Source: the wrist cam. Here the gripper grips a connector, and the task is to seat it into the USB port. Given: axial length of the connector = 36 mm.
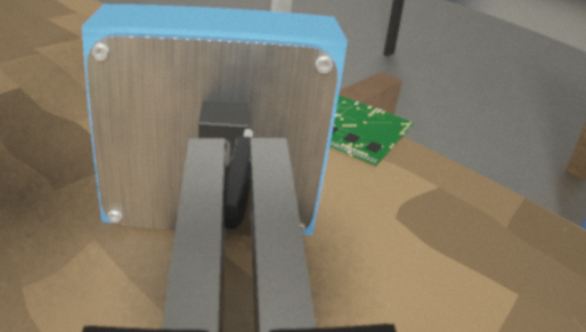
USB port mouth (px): (222, 153)
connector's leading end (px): (248, 140)
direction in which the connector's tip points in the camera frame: [0.13, -0.51, 0.85]
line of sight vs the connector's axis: 32 deg
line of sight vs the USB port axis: 33 deg
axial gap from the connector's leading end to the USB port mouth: 8.3 mm
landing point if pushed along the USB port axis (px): (248, 127)
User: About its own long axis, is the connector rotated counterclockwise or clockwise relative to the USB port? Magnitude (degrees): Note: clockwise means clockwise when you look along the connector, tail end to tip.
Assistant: counterclockwise, 4 deg
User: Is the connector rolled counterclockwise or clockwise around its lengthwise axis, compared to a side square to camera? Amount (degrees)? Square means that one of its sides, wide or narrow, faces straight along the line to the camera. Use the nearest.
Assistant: counterclockwise, 11 deg
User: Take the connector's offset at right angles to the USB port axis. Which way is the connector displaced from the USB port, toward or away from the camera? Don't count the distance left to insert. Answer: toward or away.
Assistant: toward
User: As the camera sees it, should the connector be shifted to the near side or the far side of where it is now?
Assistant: the far side
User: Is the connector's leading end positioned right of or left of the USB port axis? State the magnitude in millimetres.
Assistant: right, 8.1 mm
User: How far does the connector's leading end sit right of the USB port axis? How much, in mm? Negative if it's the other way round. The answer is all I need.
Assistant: 8.1
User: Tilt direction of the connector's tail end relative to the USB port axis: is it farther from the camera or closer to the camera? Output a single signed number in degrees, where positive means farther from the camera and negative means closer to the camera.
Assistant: 0
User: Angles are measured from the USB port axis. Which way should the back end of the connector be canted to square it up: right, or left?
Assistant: It should be canted right.
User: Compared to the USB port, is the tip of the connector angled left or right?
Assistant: Right.
